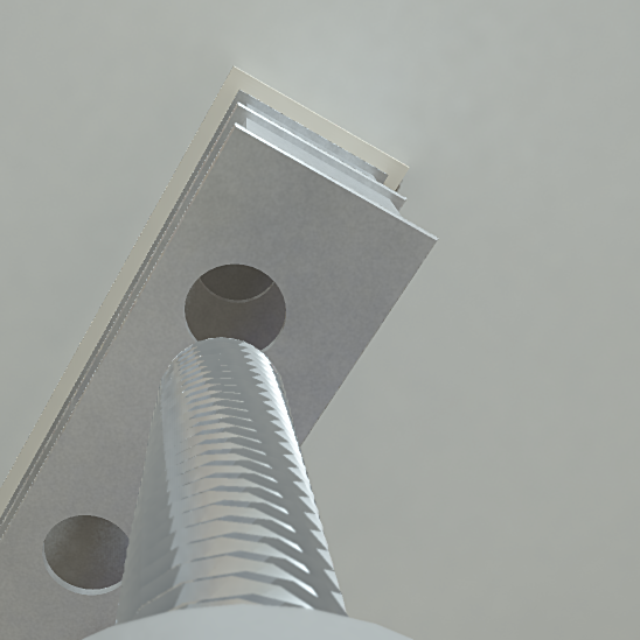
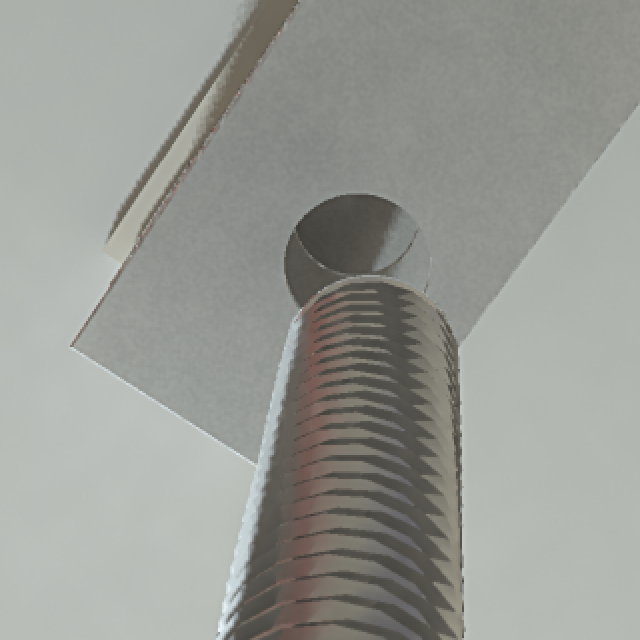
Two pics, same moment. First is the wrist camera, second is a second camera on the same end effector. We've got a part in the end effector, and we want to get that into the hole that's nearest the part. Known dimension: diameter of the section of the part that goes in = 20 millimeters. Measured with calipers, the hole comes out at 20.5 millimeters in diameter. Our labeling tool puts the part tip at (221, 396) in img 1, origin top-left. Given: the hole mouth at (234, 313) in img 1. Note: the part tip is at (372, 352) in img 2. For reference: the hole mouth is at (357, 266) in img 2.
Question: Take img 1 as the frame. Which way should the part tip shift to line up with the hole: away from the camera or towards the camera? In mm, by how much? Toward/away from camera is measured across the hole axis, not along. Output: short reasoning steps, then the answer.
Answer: Img 1: leading end at (221, 396), hole at (234, 313)
Img 2: leading end at (372, 352), hole at (357, 266)
Let g be the gap along the axis, d the offset away from img 1's camera, and s the offset to the right in img 1
s ≈ -1.5 mm
In img 1 it looks 13.1 mm out along the axis: 0.33 g + 0.94 d + 0.01 s = 13.1
In img 2 it looks 9.8 mm out along the axis: 0.22 g - 0.96 d - 0.17 s = 9.8
Solving: g = 41.2 mm, d = -0.5 mm
Answer: away, 0.5 mm
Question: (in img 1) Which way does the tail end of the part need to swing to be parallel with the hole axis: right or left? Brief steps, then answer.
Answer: Leading end at (221, 396)
50 mm back along its center line: (227, 539)
If it were straight, that would be at (206, 594)
The difference has a component of 17.7 px right
At about 9.66 px/mm, that's 17.7 / 9.66 = 1.8 mm
Its tail end leans asin(1.8 / 50) = 2° that way, so its leading end points left
Answer: left
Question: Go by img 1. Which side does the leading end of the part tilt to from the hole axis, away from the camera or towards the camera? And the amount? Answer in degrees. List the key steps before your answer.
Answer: If it were straight, the part would be seen about 24° from end-on
It's seen about 17° from end-on
Its tail end leans 24 - 17 = 7° towards the camera, so its leading end points away from the camera
Answer: away, 7°
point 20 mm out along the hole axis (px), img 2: (358, 301)
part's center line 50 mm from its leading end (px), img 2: (348, 582)
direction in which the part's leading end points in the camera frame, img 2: [0.02, -0.40, 0.92]
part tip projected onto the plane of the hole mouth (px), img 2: (367, 271)
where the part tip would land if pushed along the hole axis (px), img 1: (227, 310)
